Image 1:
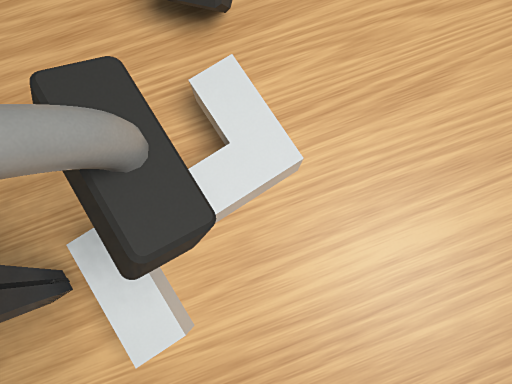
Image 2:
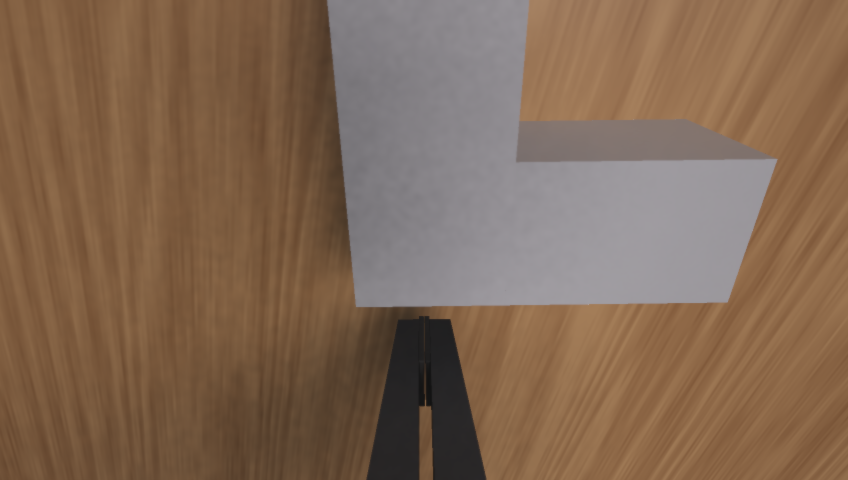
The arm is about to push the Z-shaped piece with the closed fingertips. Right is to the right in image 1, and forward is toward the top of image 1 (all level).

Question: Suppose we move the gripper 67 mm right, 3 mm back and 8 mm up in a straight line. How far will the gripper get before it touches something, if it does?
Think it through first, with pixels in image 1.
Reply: Path of the gripper's tip: (58, 286) to (183, 293)
Height above the table: 13 mm to 22 mm
After 16 mm, a finger hits the Z-shaped piece at (94, 294).
Answer: About 16 mm
